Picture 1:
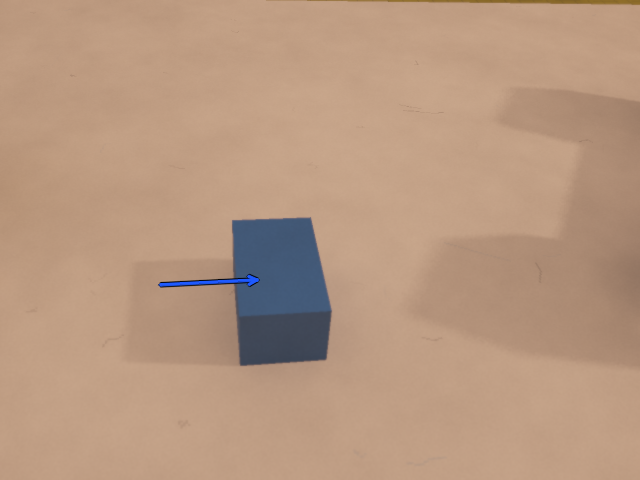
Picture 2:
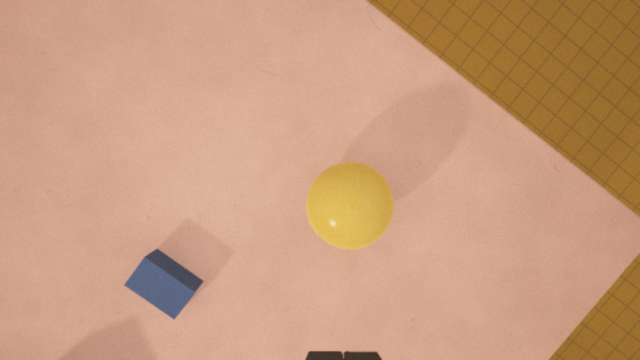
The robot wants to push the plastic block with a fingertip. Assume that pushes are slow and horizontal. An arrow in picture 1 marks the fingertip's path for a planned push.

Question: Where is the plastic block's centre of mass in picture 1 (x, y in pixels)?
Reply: (277, 287)
